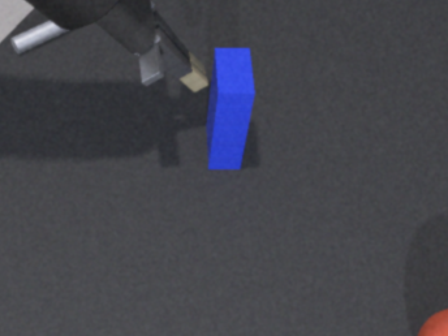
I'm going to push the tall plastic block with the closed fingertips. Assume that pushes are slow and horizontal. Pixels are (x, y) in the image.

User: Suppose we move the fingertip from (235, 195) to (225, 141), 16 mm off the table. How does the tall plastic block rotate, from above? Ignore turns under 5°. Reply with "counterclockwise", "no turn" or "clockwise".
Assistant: no turn
